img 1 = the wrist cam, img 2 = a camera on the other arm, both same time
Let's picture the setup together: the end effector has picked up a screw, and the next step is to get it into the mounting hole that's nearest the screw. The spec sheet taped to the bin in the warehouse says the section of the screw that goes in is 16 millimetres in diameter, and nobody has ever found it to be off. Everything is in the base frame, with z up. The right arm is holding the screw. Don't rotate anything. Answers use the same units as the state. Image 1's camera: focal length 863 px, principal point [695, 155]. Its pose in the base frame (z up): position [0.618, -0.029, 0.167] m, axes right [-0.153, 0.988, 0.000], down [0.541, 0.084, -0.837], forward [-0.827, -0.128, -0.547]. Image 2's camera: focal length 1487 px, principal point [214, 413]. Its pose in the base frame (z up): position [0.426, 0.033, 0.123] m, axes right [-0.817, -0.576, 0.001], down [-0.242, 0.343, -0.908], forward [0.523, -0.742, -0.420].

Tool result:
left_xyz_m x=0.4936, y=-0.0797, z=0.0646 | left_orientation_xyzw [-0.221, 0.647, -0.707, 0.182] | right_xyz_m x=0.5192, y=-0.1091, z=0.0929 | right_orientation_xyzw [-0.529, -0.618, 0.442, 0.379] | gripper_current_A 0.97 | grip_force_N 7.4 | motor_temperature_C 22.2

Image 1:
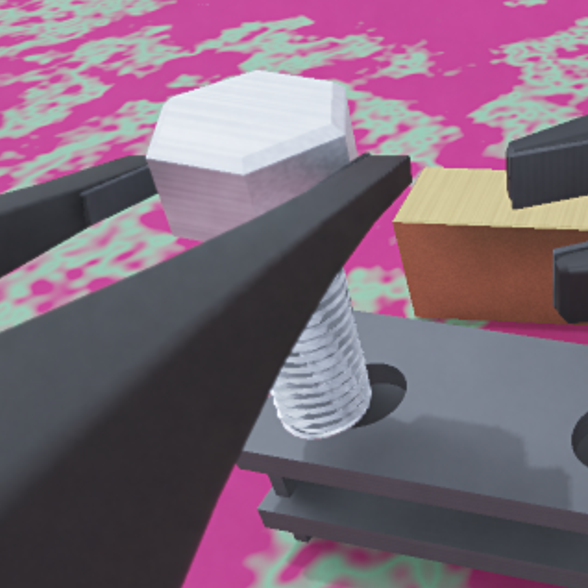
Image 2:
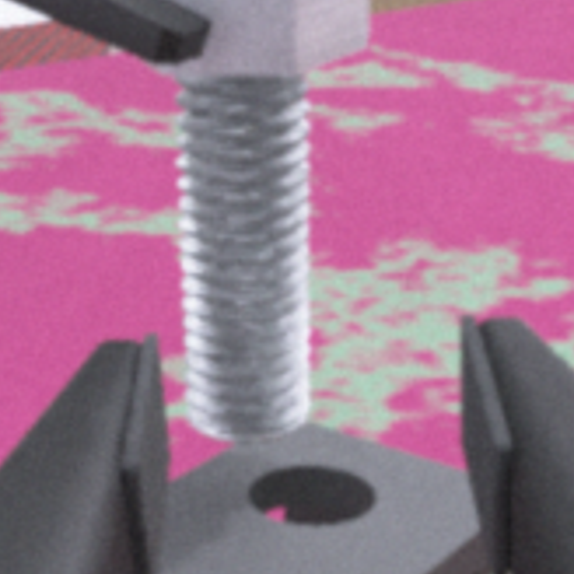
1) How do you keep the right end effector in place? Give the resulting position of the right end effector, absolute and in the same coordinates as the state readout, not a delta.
x=0.5192, y=-0.1091, z=0.0929

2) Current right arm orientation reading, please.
[-0.529, -0.618, 0.442, 0.379]
